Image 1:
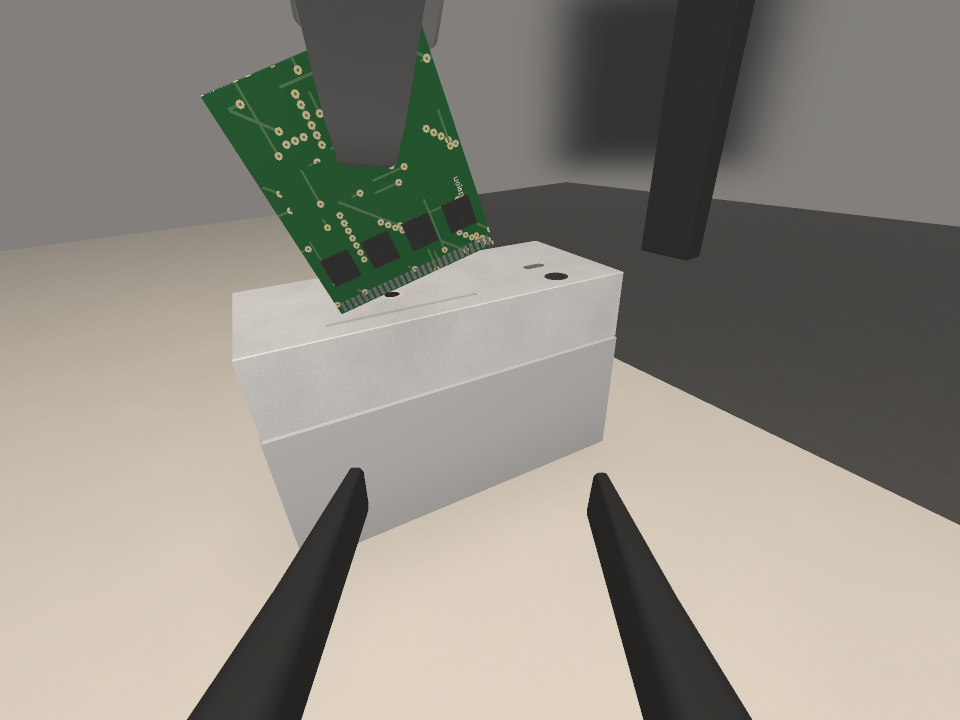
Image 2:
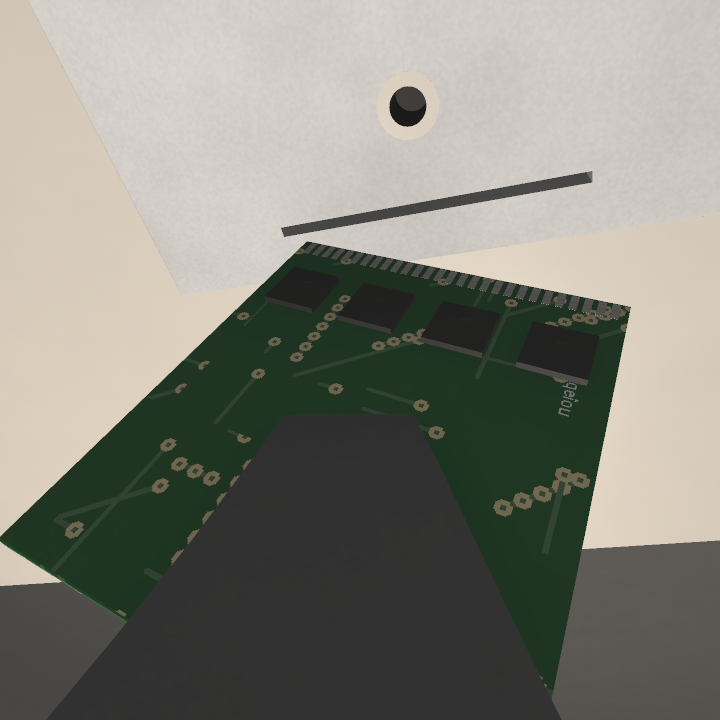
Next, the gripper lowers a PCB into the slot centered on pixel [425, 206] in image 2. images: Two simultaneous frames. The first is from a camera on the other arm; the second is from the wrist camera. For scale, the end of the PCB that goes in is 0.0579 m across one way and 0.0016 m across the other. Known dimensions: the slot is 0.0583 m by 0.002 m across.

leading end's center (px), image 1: (418, 278)
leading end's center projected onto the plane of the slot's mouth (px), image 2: (449, 239)
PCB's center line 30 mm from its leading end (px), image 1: (378, 194)

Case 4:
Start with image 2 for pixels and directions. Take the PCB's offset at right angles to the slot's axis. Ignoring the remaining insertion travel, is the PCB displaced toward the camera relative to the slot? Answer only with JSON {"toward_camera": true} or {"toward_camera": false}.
{"toward_camera": false}

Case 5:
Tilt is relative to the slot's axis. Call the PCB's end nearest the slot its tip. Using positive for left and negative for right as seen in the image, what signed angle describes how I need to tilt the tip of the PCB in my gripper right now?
19°

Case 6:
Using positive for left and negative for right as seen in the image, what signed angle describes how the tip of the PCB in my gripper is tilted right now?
-19°
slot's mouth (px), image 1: (406, 308)

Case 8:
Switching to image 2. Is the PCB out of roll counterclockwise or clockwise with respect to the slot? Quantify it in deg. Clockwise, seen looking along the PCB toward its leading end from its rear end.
clockwise, 11 deg

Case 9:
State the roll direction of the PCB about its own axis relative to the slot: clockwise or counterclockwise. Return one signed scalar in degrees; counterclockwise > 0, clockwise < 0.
-11
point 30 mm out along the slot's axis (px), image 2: (415, 288)
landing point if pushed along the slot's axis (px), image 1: (422, 313)
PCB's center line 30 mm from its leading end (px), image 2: (375, 389)

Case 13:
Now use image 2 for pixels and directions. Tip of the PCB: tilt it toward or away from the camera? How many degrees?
Away, 6°

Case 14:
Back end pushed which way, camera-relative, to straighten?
Toward the camera.
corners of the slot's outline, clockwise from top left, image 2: (282, 227), (589, 171), (589, 183), (286, 236)
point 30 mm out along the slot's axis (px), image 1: (395, 226)
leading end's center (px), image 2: (449, 273)
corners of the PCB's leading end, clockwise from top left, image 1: (344, 311), (490, 243), (491, 245), (344, 313)

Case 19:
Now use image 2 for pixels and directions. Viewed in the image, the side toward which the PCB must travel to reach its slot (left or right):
Left

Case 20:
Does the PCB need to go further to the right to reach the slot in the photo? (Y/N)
N
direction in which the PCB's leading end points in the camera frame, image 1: [0.32, 0.73, 0.61]
